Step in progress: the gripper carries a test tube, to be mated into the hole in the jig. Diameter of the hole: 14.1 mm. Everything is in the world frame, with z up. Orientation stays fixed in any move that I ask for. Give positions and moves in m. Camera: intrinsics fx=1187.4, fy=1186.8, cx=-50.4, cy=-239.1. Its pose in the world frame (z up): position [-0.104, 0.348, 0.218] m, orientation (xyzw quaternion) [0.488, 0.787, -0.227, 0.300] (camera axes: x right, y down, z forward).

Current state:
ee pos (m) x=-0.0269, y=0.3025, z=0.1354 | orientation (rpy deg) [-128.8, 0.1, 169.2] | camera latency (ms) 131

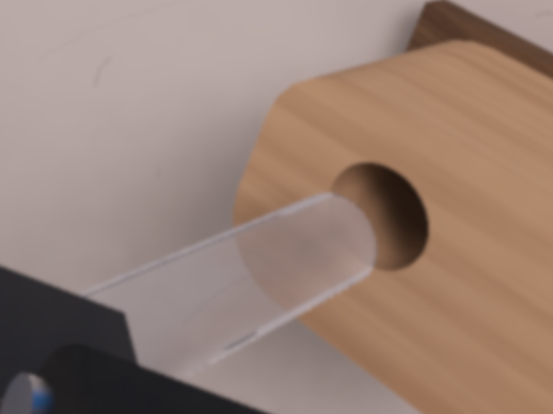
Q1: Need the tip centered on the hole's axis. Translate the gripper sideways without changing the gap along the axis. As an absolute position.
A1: x=-0.0279, y=0.3028, z=0.1354
